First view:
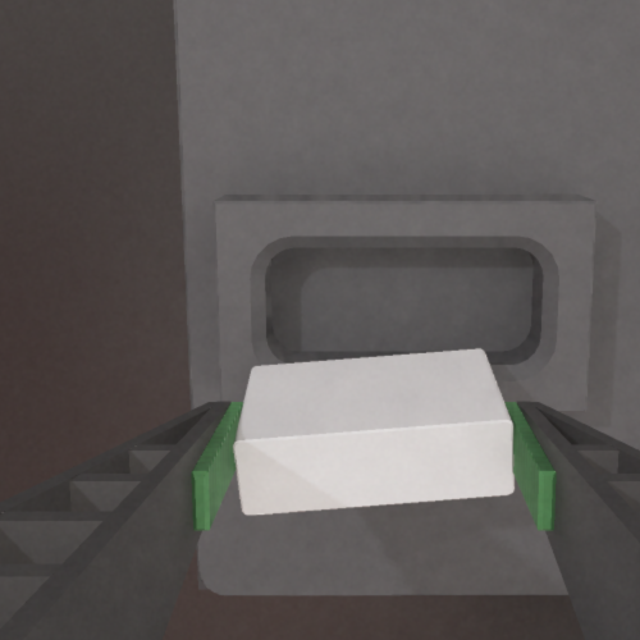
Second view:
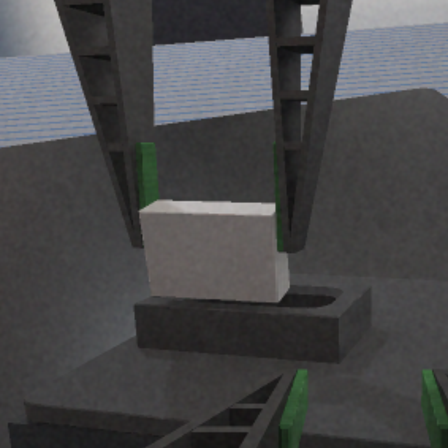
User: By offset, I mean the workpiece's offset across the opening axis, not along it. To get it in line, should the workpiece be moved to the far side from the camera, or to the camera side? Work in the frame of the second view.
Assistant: To the far side from the camera, 8 mm.
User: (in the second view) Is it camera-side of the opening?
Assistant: Yes.
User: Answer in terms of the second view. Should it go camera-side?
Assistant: No.
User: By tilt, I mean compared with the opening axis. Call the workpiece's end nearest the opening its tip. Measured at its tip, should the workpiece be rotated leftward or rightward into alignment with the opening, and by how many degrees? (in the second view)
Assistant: Leftward, 2°
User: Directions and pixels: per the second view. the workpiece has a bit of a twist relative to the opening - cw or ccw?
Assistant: ccw
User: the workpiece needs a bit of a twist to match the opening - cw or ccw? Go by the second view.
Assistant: cw
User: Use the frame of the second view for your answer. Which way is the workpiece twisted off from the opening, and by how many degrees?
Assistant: Counterclockwise, 4°
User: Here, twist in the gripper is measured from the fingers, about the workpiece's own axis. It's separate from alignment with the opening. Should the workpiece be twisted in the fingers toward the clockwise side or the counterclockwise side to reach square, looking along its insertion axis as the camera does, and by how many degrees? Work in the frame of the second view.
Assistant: the clockwise side, 4 degrees
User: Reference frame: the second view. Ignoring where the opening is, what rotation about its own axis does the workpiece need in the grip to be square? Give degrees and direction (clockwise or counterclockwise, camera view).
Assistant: 4° clockwise
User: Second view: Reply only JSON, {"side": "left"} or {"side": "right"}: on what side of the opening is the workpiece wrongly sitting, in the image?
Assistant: {"side": "left"}
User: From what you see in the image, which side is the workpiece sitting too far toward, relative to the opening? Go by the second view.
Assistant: The left
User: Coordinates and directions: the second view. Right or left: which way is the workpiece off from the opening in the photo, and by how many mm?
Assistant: Left, 10 mm
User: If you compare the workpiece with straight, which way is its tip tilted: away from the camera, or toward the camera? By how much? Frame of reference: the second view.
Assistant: Away from the camera, 8 degrees
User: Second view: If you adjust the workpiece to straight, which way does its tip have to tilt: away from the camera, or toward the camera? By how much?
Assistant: Toward the camera, 8 degrees
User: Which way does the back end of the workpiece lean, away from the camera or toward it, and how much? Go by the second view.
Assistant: Toward the camera, 8 degrees.
